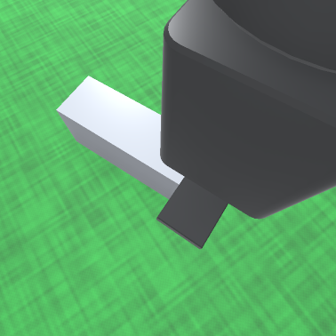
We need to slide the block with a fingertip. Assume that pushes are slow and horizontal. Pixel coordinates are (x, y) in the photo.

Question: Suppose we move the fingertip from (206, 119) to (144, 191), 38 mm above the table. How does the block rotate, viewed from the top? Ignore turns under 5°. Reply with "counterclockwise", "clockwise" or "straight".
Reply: clockwise
